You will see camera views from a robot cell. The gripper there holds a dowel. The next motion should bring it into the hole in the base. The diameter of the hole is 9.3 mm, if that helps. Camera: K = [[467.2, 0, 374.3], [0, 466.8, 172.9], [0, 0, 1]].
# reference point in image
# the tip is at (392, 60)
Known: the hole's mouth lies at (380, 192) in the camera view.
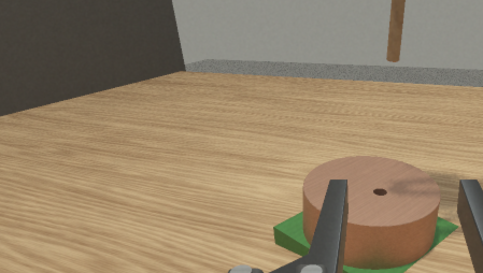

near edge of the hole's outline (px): (379, 195)

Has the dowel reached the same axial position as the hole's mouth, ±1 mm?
no
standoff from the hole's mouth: 87 mm
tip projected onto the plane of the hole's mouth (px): (380, 192)
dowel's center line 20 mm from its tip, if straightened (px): (396, 24)
